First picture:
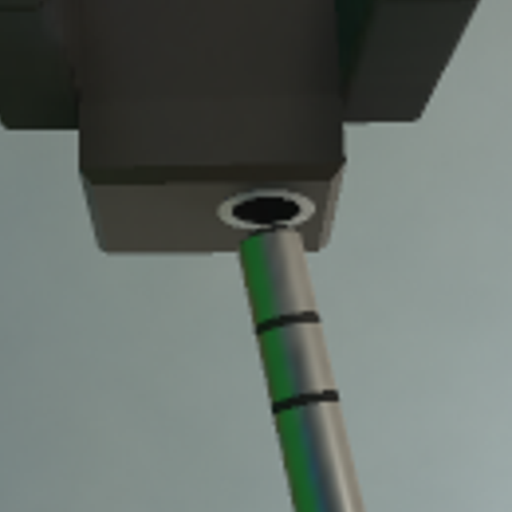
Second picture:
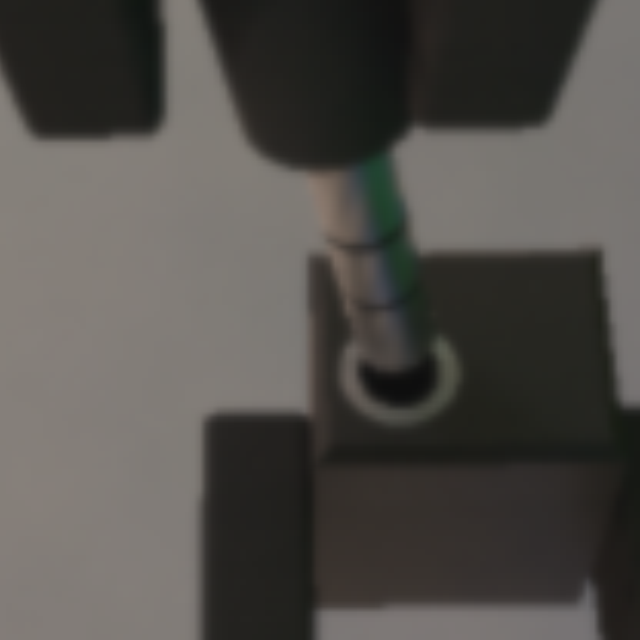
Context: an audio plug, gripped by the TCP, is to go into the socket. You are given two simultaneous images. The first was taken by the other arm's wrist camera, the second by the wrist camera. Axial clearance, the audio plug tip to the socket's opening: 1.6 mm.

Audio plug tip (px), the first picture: (266,232)
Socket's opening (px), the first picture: (266,210)
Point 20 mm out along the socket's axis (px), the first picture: (274,414)
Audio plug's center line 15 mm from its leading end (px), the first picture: (300,383)
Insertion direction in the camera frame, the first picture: [-0.01, -0.92, 0.40]
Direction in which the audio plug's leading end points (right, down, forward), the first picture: [-0.19, -0.93, 0.30]
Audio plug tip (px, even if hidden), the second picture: (398,343)
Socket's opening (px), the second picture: (399,371)
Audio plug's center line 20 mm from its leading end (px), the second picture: (356,189)
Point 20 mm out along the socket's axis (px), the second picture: (409,241)
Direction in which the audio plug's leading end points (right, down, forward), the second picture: [0.22, 0.60, 0.77]
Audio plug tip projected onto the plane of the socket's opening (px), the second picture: (397,353)
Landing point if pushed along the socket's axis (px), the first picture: (265,217)
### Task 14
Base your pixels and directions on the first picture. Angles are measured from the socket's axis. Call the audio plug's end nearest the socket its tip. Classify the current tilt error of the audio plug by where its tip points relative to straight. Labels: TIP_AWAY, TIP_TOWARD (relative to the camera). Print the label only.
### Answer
TIP_TOWARD
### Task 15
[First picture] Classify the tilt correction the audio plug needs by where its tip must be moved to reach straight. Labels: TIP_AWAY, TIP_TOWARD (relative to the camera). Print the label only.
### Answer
TIP_AWAY
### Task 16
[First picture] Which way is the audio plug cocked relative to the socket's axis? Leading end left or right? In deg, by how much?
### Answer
10.1° left
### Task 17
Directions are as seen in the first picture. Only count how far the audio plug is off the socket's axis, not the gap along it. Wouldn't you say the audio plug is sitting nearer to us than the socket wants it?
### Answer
No
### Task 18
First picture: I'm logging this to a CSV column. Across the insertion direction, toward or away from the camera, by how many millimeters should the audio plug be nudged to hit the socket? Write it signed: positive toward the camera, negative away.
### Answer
1.7
